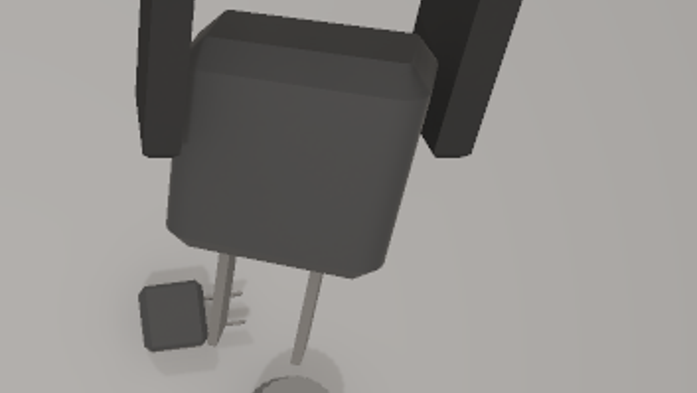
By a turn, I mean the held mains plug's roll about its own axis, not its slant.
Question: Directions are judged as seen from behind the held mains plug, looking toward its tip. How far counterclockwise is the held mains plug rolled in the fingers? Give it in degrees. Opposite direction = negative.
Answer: -21
